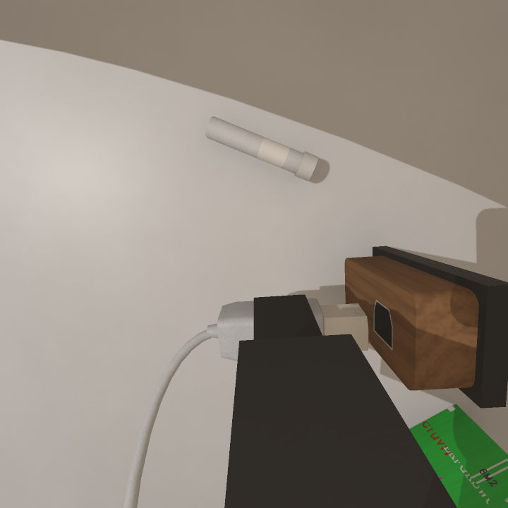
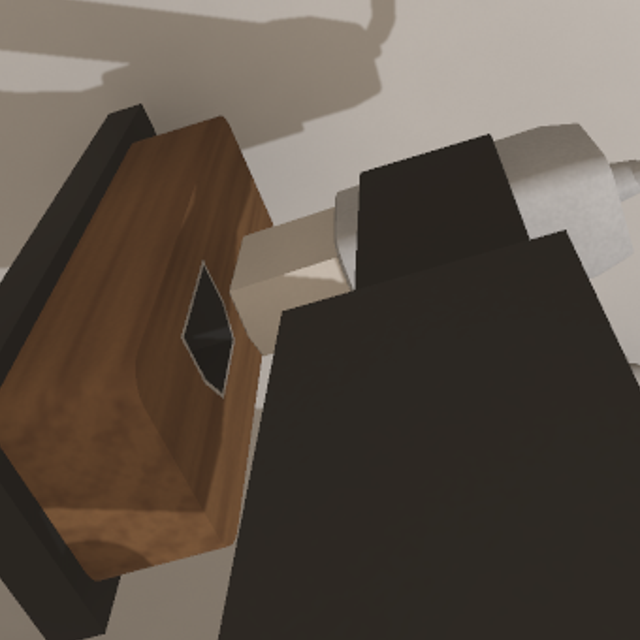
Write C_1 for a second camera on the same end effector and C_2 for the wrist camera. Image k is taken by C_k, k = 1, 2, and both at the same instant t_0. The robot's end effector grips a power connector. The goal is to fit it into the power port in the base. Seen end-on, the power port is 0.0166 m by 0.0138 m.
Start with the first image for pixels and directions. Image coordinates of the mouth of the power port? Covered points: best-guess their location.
(382, 322)

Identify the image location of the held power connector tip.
(362, 324)

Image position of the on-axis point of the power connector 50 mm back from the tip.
(241, 329)

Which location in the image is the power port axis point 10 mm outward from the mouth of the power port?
(357, 323)

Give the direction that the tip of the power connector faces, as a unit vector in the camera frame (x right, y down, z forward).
[1.00, -0.06, -0.06]

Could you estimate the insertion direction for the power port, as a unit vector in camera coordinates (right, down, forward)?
[1.00, -0.07, -0.02]

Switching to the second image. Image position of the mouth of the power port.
(211, 332)

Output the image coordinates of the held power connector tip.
(251, 298)

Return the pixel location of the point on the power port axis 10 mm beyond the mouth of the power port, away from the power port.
(271, 315)

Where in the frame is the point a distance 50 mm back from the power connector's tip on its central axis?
(553, 202)

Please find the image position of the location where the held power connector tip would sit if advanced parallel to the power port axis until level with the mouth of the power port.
(210, 310)

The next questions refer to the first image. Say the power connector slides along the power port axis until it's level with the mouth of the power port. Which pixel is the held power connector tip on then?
(379, 323)

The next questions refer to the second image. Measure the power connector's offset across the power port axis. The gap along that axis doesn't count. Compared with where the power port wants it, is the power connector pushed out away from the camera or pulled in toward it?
Pushed out

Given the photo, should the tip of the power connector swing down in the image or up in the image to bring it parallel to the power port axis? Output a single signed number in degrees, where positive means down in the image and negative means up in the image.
-1

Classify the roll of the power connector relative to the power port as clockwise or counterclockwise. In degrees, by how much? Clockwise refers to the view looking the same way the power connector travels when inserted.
clockwise, 6 degrees

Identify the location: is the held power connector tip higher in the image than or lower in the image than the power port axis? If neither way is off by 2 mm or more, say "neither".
higher

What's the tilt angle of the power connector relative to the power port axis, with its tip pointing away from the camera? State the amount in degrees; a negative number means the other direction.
-2

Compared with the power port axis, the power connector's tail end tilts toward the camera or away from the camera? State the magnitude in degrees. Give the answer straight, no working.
away, 2 degrees
